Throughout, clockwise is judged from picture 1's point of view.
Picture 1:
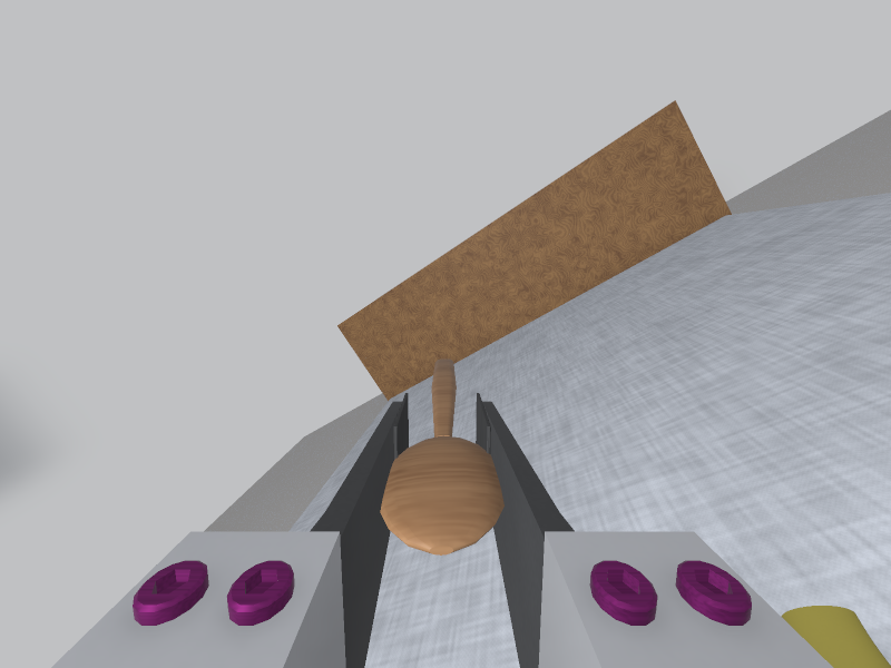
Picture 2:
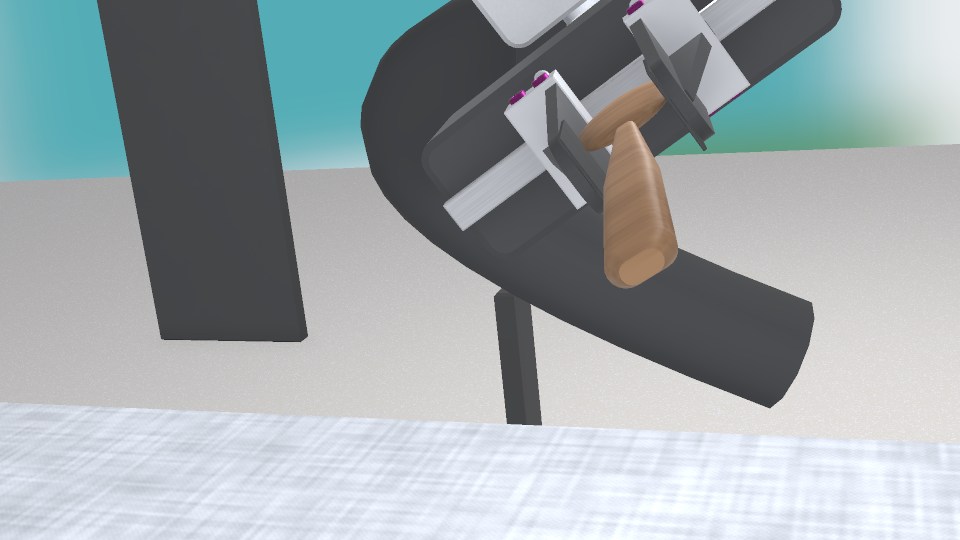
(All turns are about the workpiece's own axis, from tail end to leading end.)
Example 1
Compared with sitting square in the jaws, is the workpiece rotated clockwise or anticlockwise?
anticlockwise

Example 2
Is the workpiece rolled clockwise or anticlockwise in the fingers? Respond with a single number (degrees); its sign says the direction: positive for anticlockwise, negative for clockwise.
3
